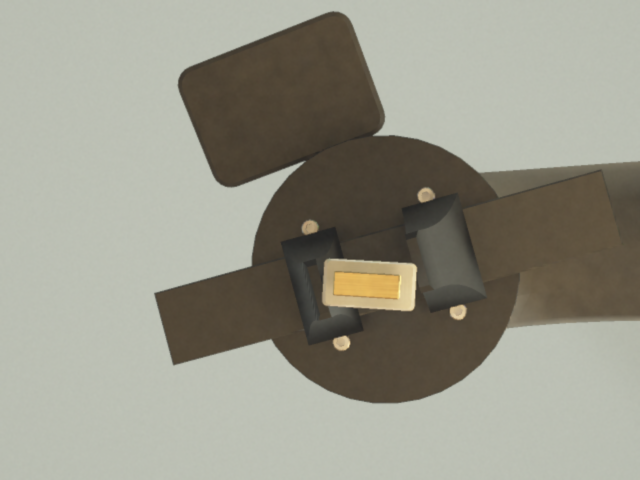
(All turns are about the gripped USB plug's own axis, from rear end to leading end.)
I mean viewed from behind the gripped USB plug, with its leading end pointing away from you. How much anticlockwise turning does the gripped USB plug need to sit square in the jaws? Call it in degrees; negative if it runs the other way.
-18.6
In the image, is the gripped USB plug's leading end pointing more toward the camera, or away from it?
Toward
